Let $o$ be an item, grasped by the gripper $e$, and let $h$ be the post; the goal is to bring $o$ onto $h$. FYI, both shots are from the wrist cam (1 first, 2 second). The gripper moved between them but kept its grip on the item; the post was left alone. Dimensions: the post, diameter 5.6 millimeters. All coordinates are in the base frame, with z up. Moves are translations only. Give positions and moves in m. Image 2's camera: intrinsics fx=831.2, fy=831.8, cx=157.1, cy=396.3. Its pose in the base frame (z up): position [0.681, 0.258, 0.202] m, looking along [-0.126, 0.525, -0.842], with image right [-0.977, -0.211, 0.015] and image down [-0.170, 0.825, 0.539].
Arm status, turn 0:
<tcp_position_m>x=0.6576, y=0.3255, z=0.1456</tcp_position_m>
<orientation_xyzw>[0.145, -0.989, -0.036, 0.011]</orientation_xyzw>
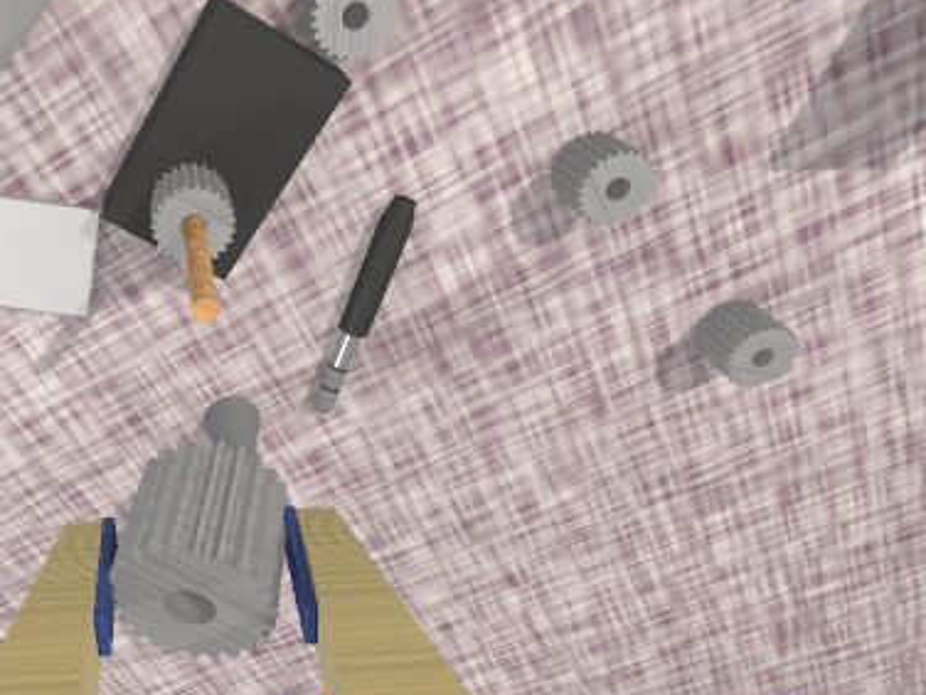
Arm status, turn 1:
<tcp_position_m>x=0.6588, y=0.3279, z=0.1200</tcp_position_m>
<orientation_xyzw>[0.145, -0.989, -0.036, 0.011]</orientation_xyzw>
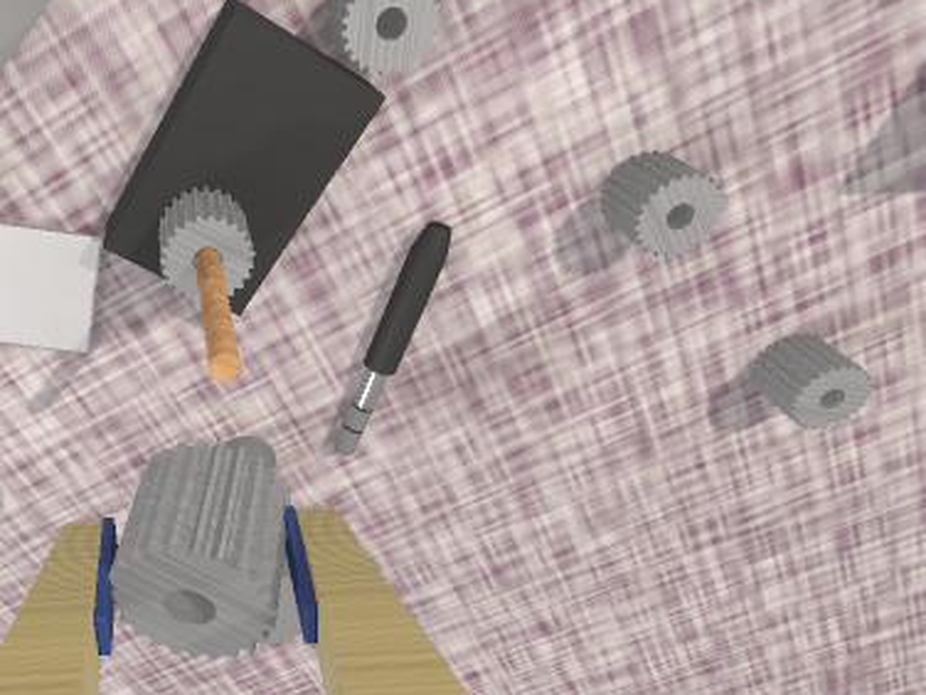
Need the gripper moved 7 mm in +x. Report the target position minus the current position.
x=0.0070, y=0.0000, z=0.0000
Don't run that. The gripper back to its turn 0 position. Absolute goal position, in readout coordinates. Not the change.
x=0.6576, y=0.3255, z=0.1456
